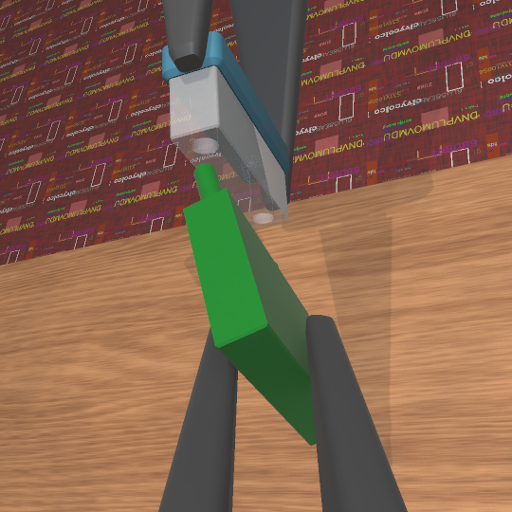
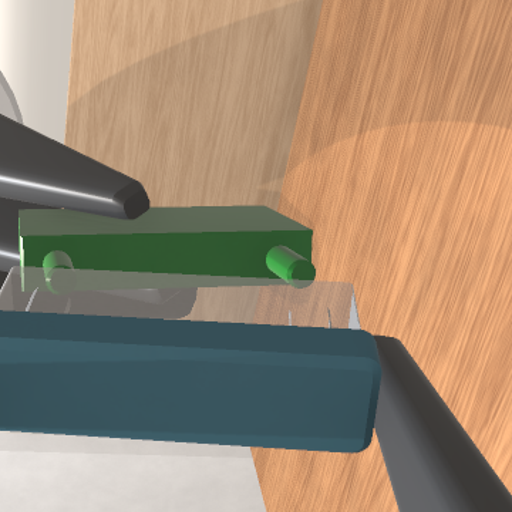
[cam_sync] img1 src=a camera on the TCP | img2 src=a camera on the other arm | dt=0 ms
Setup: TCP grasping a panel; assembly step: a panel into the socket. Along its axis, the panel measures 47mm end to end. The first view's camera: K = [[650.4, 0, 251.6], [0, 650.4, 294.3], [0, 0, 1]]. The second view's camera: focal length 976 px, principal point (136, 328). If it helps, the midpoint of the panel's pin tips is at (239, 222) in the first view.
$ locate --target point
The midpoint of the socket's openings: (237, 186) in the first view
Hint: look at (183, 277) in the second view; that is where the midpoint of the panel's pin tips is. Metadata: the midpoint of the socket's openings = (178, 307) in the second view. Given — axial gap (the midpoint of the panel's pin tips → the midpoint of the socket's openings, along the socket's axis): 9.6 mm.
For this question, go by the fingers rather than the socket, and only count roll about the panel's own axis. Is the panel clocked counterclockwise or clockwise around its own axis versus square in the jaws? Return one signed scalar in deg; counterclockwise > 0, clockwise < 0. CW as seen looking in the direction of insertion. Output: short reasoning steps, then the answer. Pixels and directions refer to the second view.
Across its leading end, its midline runs from (46, 281) to (316, 274)
Square in the fingers, that would run from (59, 334) to (308, 221)
So it's rolled about 23° counterclockwise
Final answer: 23
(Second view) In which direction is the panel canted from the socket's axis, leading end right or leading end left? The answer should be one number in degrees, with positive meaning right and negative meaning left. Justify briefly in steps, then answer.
Leading end at (183, 277)
30 mm back along its center line: (155, 245)
If it were straight, that would be at (194, 202)
The difference has a component of 32.9 px left
At about 5.5 px/mm, that's 32.9 / 5.5 = 6.0 mm
Its tail end leans asin(6.0 / 30) = 12° that way, so its leading end points right
Final answer: 12
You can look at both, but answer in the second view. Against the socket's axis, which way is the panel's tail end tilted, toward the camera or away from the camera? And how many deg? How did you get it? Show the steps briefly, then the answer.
Leading end at (183, 277)
30 mm back along its center line: (155, 245)
If it were straight, that would be at (194, 202)
The difference has a component of 43.5 px away from the camera
At about 5.05 px/mm, that's 43.5 / 5.05 = 8.6 mm
Its tail end leans asin(8.6 / 30) = 17° that way, so its leading end points toward the camera
Final answer: Away, 17°
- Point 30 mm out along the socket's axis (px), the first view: (243, 304)
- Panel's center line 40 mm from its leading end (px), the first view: (282, 363)
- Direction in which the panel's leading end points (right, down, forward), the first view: [-0.22, -0.76, 0.61]
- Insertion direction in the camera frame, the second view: [-0.11, 0.50, -0.86]
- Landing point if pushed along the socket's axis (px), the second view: (179, 307)
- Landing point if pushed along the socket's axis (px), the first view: (237, 186)
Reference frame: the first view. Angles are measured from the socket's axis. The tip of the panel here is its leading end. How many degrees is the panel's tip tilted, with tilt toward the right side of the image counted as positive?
-10°
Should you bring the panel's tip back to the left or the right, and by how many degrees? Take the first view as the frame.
The right, 10°
